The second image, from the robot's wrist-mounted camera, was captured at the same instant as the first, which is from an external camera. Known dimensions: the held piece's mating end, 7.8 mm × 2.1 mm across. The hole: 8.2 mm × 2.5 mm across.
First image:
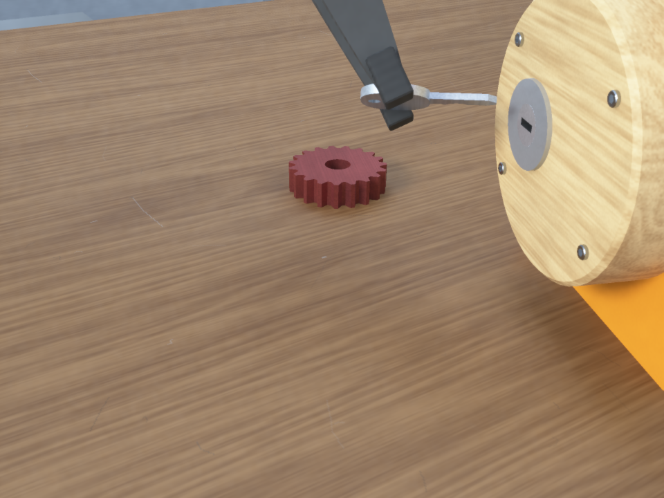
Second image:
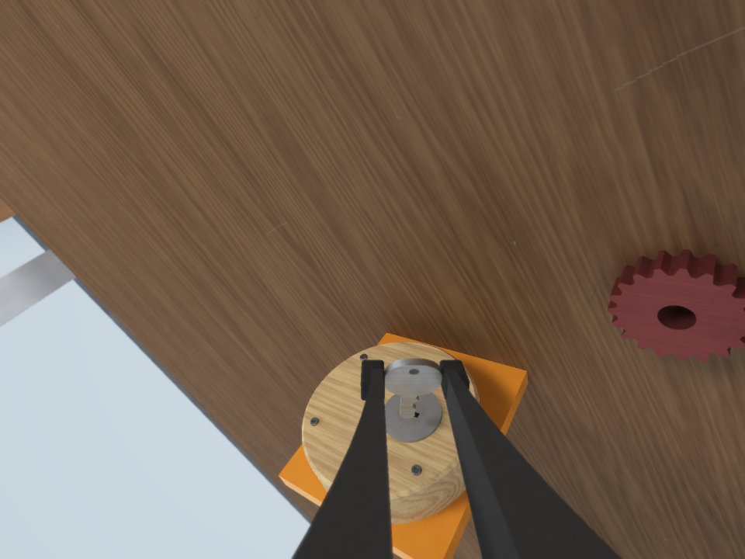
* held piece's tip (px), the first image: (496, 100)
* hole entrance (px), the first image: (526, 125)
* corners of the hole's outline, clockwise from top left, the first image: (521, 117), (532, 125), (531, 133), (520, 124)
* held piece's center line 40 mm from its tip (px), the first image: (372, 96)
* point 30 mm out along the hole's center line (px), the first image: (437, 130)
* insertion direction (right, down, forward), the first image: [0.98, -0.09, 0.17]
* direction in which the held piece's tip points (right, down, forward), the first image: [0.99, 0.06, -0.11]
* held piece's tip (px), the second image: (407, 416)
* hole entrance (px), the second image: (411, 412)
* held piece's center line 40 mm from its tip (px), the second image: (413, 367)
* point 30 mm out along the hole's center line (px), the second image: (396, 372)
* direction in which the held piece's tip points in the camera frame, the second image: [0.00, 0.70, 0.71]
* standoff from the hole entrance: 9 mm
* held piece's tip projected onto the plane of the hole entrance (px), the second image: (412, 428)
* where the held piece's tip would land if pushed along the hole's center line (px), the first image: (523, 99)
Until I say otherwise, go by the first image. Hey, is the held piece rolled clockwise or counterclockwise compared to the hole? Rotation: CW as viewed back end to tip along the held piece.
counterclockwise
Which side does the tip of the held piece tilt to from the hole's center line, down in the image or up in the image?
down
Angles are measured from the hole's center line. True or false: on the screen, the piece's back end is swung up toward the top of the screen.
True
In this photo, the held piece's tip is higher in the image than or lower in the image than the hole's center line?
higher
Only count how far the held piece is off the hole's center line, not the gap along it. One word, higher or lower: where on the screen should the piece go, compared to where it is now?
lower
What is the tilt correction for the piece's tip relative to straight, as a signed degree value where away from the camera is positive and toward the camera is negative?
+17°
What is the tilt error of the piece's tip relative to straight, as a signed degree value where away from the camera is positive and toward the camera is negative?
-17°
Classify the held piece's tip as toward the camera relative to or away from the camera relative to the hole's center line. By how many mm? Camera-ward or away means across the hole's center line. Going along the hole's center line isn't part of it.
away, 2 mm
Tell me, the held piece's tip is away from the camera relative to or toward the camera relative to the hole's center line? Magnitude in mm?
away, 2 mm
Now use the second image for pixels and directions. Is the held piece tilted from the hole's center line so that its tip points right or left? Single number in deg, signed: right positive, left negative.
-13
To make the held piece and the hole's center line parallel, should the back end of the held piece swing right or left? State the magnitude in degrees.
left, 13 deg
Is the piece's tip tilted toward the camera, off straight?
No.
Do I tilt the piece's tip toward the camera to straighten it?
Yes.
